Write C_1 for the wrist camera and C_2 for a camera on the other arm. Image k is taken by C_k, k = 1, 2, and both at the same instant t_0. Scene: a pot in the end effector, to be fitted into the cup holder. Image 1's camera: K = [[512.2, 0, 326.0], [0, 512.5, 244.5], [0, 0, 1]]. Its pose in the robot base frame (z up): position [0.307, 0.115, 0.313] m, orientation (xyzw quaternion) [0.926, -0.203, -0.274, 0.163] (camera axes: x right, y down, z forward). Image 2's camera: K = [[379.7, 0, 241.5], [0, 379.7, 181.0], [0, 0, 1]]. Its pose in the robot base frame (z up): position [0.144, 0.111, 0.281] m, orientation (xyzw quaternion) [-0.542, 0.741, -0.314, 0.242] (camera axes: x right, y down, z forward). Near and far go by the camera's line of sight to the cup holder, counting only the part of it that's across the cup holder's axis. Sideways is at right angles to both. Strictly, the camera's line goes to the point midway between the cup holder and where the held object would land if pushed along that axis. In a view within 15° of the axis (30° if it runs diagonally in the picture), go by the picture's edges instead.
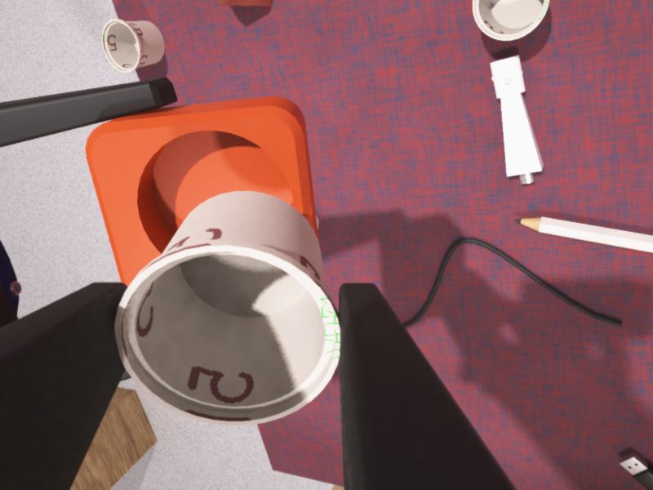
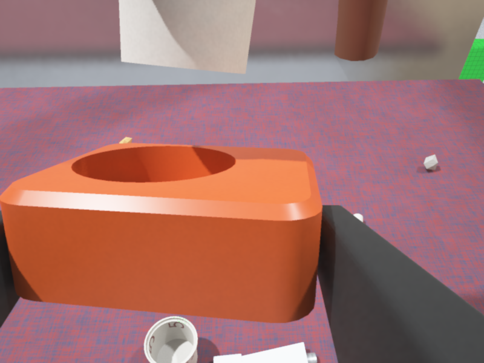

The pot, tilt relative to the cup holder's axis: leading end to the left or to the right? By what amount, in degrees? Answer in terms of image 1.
Left, 2.8°
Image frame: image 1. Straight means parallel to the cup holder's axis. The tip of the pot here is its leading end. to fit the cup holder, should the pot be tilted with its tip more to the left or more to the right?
right
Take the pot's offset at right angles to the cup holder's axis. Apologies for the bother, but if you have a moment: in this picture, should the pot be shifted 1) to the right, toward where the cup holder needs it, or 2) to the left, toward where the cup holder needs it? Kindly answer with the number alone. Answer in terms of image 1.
2
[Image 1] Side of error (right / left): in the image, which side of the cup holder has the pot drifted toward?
Right
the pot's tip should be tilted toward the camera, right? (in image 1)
no
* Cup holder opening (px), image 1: (216, 208)
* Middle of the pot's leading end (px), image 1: (248, 258)
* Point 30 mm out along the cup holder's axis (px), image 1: (186, 259)
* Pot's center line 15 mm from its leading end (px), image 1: (239, 298)
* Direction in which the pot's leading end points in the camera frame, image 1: [-0.03, -0.46, 0.89]
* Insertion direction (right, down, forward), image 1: [-0.01, -0.38, 0.92]
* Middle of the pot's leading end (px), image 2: (184, 67)
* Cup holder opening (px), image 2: (157, 160)
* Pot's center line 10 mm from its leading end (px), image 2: (187, 24)
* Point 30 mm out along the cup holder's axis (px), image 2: (150, 26)
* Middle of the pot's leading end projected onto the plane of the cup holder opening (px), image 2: (187, 153)
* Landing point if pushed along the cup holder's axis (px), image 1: (259, 223)
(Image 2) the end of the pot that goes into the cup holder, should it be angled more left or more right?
right
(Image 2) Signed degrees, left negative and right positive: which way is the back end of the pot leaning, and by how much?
+4.8°
